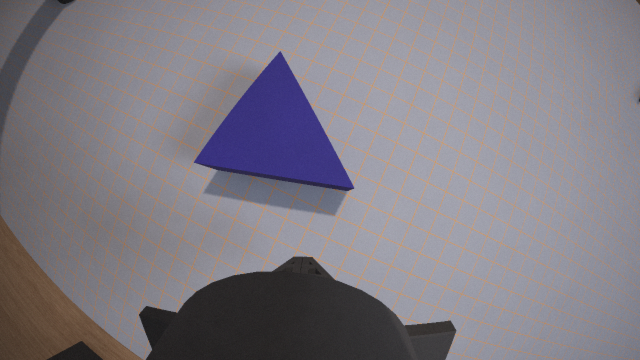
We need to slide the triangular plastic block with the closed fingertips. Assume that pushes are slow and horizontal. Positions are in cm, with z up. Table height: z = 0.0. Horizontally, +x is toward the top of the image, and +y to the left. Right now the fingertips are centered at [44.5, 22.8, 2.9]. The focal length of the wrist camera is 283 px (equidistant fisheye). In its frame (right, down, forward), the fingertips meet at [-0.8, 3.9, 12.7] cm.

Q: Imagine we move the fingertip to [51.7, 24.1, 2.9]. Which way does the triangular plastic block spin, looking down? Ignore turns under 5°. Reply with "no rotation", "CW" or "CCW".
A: CCW

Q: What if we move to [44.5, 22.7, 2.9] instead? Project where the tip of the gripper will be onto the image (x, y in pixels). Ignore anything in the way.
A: [304, 264]
